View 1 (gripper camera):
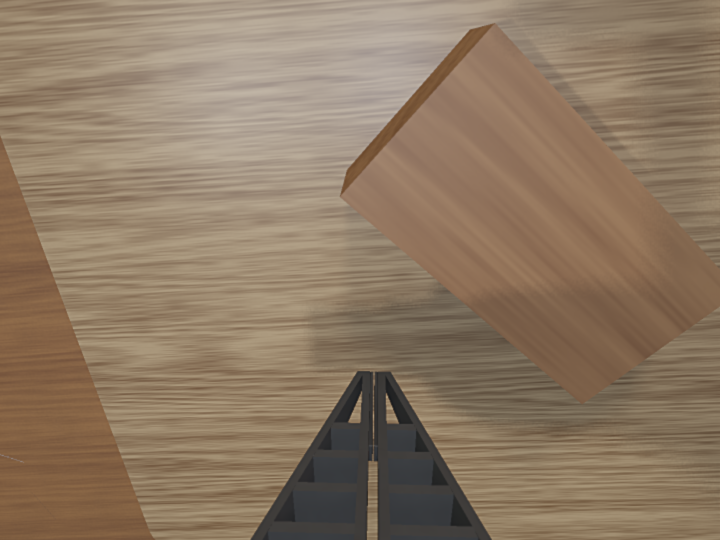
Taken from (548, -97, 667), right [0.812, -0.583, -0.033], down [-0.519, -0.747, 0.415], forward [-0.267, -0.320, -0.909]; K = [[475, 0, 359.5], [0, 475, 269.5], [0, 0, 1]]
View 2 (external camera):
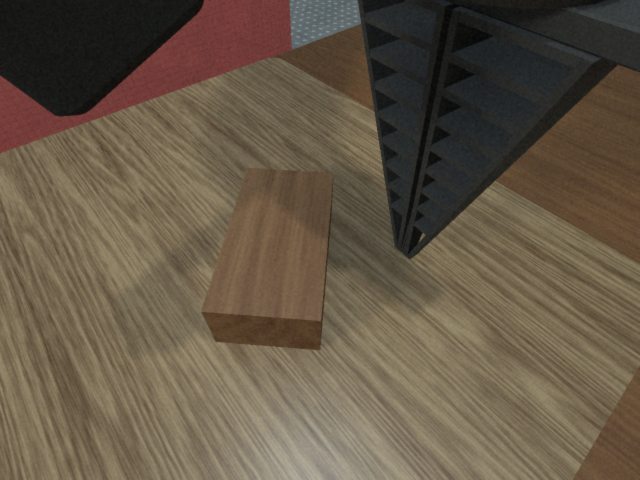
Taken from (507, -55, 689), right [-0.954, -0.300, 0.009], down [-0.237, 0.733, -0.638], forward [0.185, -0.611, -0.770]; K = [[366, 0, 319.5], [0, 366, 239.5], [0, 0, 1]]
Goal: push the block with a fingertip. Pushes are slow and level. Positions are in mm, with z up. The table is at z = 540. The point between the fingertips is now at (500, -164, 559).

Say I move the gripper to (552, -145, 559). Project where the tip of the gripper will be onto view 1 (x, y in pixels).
(508, 226)

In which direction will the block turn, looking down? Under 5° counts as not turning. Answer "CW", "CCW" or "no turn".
CW

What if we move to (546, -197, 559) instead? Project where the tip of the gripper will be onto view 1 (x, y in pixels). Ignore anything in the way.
(580, 383)

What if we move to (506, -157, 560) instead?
(377, 353)

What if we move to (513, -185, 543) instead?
(447, 371)

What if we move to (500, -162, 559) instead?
(370, 374)

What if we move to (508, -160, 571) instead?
(393, 384)
